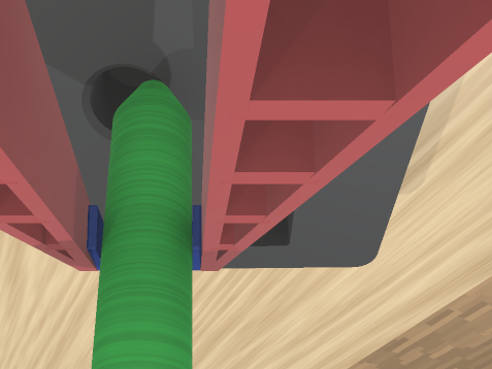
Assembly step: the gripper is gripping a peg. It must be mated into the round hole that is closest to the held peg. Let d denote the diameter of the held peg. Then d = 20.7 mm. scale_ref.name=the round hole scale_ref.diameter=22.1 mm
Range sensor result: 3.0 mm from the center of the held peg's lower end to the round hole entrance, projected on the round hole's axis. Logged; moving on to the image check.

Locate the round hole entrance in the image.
[127, 107]

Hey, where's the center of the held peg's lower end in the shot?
[153, 94]

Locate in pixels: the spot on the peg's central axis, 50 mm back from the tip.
[147, 245]

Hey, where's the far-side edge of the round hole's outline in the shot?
[124, 139]

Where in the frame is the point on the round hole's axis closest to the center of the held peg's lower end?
[126, 114]

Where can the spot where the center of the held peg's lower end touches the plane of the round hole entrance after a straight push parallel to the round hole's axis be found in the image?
[154, 88]

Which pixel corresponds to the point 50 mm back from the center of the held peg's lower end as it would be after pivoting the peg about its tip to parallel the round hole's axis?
[137, 230]

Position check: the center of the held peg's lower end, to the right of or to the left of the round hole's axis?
Right

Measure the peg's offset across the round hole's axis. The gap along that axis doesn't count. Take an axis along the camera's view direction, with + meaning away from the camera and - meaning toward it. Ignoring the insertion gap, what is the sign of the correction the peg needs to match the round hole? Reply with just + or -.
+

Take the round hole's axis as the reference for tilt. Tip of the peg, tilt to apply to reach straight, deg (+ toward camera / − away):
-5°
